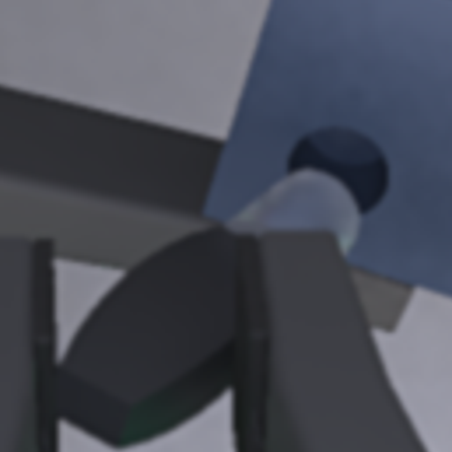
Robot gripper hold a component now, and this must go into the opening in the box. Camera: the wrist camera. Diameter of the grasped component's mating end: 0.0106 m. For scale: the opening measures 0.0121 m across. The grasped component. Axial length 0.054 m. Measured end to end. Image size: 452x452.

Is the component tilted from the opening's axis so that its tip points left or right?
right

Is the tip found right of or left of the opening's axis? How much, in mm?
left, 1.2 mm

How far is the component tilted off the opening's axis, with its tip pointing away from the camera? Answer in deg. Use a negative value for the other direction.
4
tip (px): (315, 214)
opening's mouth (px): (337, 173)
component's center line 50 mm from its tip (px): (107, 391)
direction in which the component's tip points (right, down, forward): [0.45, -0.28, 0.85]
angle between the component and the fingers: 32°
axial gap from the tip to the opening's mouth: 12.7 mm
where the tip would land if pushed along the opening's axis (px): (330, 164)
